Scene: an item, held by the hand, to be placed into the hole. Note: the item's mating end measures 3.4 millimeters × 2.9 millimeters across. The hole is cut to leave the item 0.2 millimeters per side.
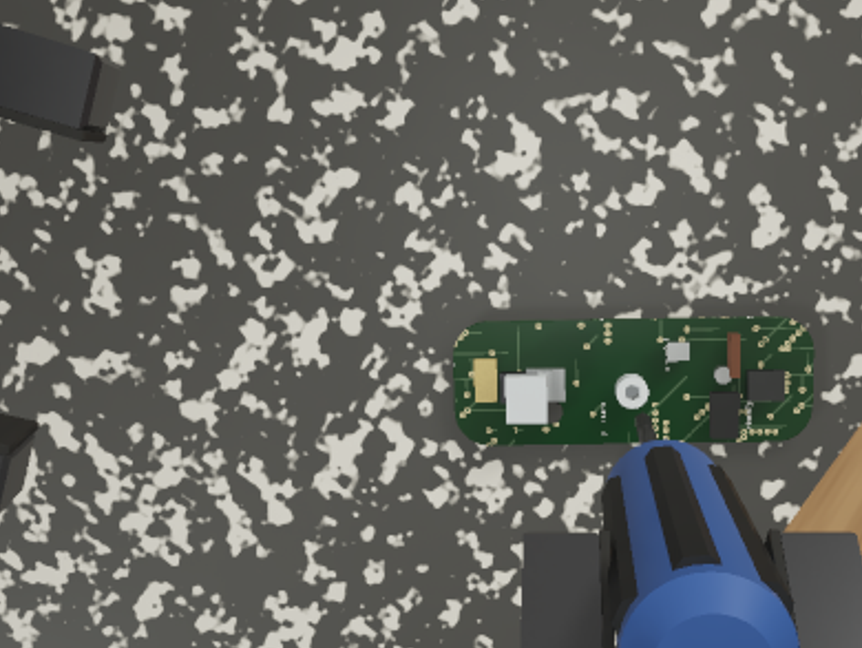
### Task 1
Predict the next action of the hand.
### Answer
Move the item 1 mm down in the image. Then push it straight in.
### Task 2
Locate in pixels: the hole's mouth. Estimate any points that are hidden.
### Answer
[632, 392]
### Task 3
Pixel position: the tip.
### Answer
[642, 420]
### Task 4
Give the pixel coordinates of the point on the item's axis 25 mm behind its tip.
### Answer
[652, 454]
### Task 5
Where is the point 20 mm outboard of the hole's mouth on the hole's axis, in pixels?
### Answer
[639, 410]
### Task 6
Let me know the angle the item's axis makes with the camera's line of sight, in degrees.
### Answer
14
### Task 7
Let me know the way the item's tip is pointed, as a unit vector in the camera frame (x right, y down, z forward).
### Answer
[0.02, -0.18, 0.98]
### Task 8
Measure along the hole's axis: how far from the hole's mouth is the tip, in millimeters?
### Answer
Can't tell exactly when looking along the axis: roughly 15 to 39 mm. A look from the side would settle it.
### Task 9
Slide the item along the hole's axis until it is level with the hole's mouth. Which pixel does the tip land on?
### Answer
[631, 390]
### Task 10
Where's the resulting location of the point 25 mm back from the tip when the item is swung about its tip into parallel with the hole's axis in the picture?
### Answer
[654, 451]
